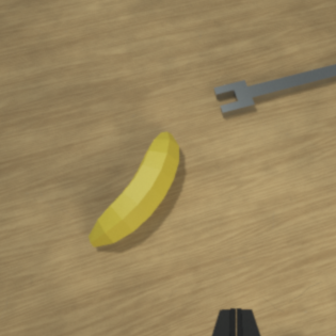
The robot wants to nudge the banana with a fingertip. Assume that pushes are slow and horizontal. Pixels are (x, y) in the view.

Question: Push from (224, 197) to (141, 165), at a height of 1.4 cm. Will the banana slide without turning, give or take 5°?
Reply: No
